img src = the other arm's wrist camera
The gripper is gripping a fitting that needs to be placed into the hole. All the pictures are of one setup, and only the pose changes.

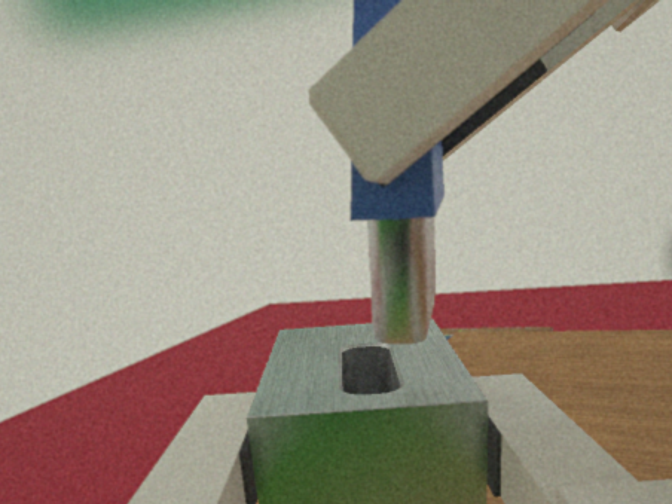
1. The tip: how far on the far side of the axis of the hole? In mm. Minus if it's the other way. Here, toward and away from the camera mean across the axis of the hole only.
-14.9
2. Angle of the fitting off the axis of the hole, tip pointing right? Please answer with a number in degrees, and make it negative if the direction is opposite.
0
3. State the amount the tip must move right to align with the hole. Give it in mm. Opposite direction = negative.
-8.2
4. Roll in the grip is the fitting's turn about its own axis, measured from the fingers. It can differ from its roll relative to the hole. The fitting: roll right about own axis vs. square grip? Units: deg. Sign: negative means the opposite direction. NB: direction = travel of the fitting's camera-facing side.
-2
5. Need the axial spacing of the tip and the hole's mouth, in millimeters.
14.1 mm

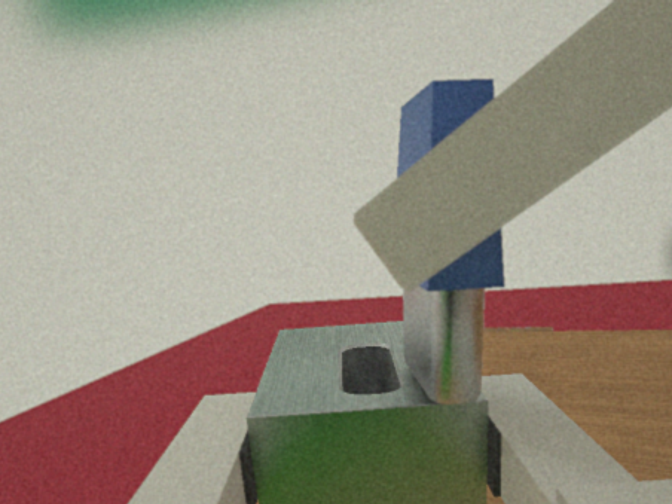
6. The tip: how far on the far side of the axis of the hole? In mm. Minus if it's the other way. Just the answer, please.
-12.3
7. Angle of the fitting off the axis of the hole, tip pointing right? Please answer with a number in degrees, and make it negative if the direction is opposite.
-2
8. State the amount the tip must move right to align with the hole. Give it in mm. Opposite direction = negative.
-14.1
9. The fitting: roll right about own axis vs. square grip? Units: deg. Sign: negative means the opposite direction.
20
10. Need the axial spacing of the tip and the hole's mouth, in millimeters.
1.4 mm

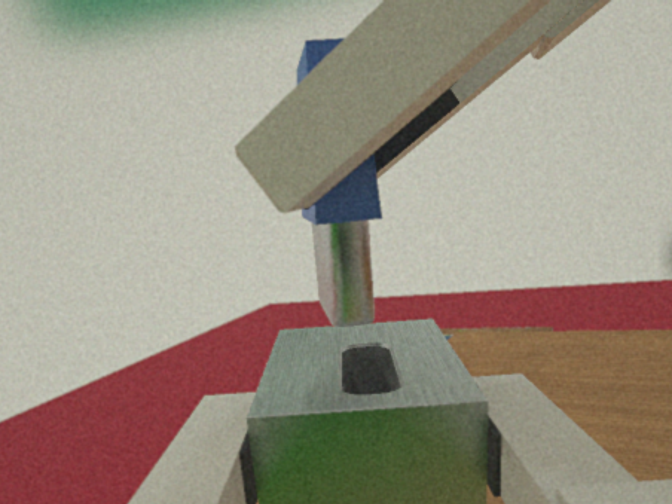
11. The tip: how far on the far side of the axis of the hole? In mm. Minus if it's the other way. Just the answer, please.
3.5
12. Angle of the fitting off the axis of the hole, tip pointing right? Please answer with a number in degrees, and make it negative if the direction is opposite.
0
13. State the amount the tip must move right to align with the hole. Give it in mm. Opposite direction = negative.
4.3
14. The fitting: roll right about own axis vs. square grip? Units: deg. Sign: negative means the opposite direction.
21
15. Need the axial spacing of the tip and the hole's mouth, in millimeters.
11.6 mm
